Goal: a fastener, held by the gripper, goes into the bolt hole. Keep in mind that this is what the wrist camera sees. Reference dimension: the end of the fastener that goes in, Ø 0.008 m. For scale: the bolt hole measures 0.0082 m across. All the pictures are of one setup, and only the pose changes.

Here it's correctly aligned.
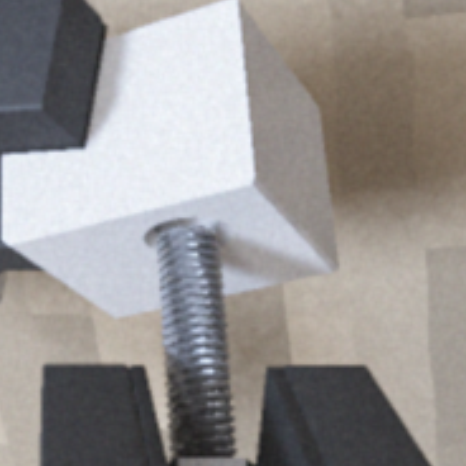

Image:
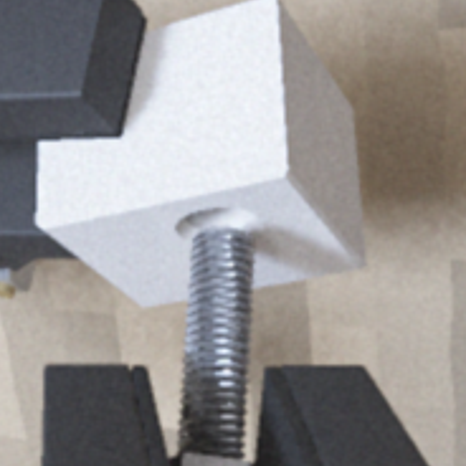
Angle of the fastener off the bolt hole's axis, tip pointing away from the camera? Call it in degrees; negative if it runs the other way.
1
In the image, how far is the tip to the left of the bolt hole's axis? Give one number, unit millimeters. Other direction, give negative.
-0.6
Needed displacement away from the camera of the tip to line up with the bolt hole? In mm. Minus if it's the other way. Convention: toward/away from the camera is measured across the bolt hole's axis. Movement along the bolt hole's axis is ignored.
2.0
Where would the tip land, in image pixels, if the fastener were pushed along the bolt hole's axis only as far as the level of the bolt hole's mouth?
(223, 220)

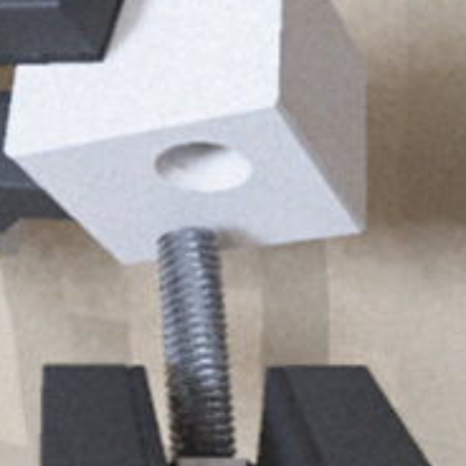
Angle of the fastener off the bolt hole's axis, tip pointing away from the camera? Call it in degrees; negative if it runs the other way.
-2
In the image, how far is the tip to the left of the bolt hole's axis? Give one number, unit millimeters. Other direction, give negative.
1.1
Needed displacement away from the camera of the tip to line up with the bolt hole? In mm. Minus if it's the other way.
-13.6
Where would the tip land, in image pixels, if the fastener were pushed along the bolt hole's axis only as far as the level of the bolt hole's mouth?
(189, 222)

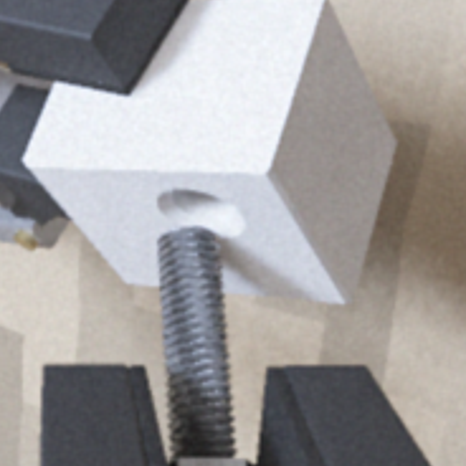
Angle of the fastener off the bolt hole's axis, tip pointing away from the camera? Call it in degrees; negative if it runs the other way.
1
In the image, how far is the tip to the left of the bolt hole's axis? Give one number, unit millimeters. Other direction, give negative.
0.5
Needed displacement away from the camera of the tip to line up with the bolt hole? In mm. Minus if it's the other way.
-4.4
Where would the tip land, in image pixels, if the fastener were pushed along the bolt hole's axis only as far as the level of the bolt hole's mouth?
(191, 227)

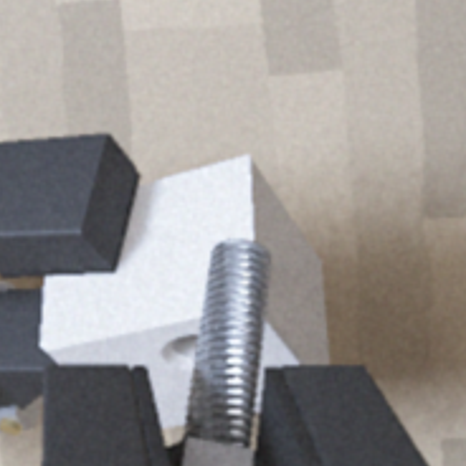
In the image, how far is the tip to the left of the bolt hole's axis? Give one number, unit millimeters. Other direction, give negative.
-5.9
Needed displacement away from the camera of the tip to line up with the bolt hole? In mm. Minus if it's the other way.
26.5
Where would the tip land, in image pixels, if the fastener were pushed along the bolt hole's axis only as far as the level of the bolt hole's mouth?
(241, 250)

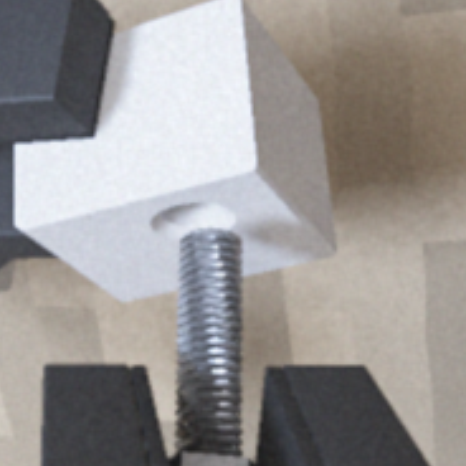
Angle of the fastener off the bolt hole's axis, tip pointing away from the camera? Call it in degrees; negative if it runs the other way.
3
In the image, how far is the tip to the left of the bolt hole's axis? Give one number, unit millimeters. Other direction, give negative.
-2.1
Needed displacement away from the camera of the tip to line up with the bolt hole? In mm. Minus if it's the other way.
4.5
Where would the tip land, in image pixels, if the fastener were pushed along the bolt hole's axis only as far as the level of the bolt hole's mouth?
(208, 205)

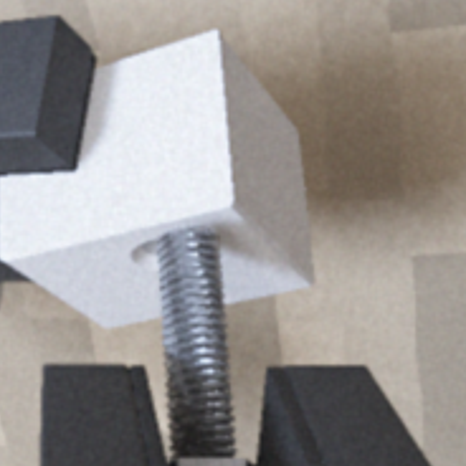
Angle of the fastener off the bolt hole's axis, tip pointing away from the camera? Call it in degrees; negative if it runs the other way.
0
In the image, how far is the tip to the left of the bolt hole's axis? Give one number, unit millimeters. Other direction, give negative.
-2.1
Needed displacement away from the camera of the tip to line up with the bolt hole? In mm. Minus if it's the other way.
10.2
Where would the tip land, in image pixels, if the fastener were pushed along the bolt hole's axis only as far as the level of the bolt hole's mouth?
(186, 219)

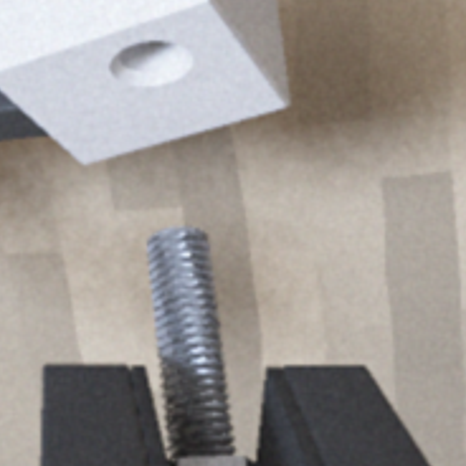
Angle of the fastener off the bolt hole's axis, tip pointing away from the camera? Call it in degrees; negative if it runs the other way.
0
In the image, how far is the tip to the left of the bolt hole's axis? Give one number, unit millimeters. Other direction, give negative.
-1.6
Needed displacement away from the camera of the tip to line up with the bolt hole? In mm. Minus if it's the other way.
1.0
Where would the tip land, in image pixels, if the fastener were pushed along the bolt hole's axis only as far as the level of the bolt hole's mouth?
(161, 58)
